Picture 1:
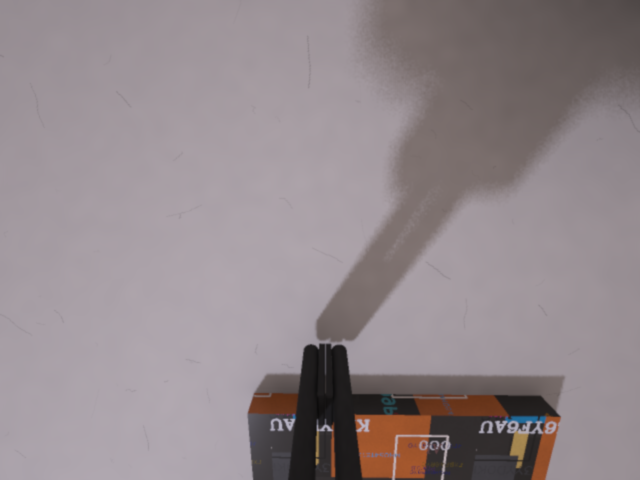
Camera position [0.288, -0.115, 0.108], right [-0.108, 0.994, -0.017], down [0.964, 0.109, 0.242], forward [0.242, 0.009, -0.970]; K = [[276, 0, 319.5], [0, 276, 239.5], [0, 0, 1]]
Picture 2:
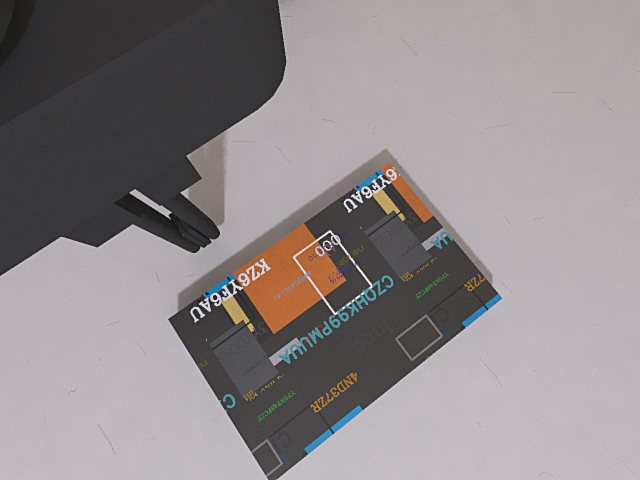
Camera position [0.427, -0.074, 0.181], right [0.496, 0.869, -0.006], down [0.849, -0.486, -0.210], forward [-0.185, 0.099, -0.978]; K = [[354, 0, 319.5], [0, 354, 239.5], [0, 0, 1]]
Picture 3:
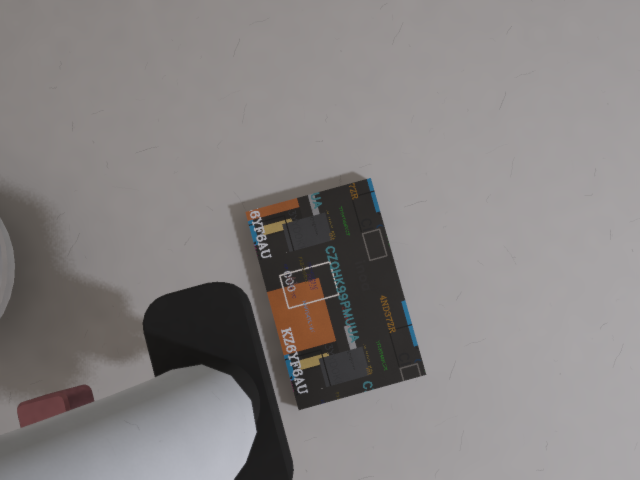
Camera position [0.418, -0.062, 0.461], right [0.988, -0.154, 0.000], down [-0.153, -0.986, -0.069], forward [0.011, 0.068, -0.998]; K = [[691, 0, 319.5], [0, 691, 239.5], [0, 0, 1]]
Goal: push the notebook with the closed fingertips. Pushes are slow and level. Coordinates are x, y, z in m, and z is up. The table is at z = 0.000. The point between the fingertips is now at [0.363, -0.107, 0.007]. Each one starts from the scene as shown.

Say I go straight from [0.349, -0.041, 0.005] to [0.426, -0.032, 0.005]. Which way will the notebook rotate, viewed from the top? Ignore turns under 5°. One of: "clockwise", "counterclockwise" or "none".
clockwise

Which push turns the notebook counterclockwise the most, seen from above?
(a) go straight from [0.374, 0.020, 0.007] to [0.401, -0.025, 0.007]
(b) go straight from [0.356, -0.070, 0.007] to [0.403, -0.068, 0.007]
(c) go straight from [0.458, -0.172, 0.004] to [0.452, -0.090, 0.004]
(c)

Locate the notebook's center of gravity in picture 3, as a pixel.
[334, 292]

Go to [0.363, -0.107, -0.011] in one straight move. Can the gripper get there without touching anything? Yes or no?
No

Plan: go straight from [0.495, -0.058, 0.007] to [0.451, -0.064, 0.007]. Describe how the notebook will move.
It slides along with almost no turn.

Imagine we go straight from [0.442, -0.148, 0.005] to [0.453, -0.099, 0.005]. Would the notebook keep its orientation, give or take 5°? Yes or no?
No

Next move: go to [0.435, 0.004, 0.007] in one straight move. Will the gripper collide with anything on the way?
Yes.

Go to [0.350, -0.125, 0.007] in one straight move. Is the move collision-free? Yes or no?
Yes

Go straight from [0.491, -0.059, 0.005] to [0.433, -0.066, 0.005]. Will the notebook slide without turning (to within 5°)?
Yes

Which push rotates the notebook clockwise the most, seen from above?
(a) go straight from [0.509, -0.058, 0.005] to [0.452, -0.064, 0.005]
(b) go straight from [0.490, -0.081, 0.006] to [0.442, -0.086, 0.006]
(b)
